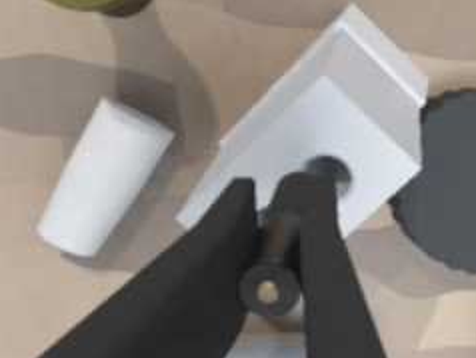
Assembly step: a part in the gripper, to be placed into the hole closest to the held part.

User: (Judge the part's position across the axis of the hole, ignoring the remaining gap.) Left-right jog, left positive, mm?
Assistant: -5 mm
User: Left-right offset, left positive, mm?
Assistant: 5 mm
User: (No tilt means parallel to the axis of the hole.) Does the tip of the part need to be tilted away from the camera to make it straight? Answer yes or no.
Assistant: no
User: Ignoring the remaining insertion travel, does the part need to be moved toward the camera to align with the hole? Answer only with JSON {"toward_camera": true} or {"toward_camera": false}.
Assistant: {"toward_camera": true}
